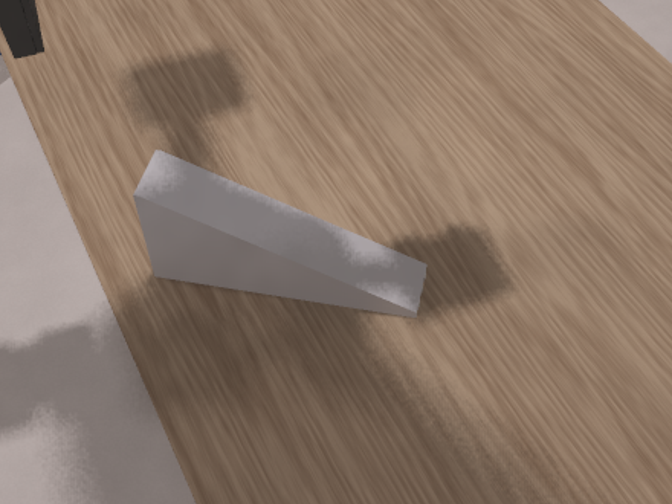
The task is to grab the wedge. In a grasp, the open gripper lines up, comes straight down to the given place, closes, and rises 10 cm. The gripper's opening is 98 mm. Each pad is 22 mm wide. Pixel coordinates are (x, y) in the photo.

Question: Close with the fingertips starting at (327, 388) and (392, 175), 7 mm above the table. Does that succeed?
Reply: Yes
